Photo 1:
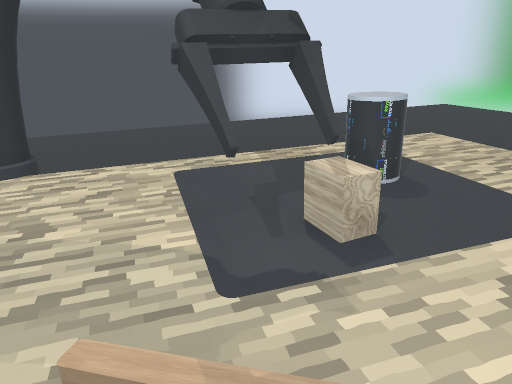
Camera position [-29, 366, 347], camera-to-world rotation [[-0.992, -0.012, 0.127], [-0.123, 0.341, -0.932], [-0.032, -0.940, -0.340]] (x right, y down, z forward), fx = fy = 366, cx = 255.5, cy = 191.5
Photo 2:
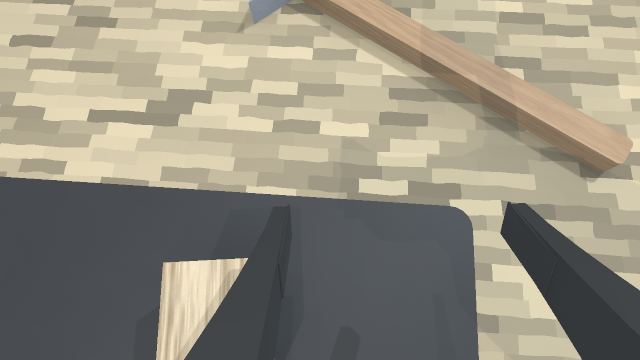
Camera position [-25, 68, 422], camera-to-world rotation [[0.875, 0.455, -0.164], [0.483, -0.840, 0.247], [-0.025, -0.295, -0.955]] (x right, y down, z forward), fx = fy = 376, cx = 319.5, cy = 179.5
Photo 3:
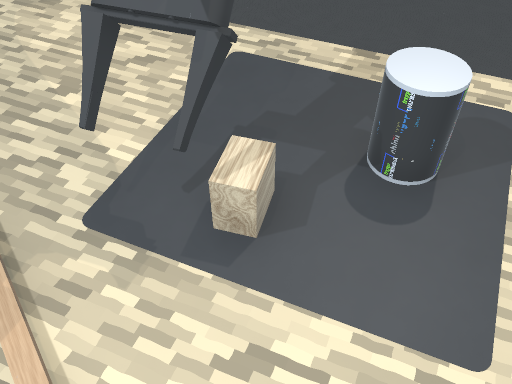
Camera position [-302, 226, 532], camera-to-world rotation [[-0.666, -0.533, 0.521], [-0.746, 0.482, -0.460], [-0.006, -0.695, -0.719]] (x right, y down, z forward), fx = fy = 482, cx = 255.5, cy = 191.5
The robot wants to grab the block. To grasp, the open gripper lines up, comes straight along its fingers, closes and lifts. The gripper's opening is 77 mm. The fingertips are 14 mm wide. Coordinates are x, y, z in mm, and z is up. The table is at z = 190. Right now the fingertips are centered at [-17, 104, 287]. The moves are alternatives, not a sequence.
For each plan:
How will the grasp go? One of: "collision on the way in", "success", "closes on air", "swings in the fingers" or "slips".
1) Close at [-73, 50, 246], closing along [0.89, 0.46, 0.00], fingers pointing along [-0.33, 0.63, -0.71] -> success
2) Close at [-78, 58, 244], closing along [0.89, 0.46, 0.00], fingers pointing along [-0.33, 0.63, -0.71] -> success
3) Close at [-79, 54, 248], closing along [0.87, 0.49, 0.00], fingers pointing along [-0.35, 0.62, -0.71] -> success
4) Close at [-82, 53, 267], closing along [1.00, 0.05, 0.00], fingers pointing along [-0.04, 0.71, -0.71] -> closes on air
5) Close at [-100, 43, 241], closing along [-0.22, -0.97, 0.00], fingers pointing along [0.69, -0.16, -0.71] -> slips
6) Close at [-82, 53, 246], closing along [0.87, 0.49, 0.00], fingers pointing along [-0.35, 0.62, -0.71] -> success
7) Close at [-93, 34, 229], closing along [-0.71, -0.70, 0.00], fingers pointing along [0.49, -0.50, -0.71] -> collision on the way in
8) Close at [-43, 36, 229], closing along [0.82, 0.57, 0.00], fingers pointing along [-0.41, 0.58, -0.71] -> collision on the way in
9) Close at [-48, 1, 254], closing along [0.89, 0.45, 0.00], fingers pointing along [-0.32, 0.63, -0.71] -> closes on air
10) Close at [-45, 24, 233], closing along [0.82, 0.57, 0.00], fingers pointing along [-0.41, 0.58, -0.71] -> success
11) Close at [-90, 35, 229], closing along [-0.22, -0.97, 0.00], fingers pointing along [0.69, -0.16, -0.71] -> slips
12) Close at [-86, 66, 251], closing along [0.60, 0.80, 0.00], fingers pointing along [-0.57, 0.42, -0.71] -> slips
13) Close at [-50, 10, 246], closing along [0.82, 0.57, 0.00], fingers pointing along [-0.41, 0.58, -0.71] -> success
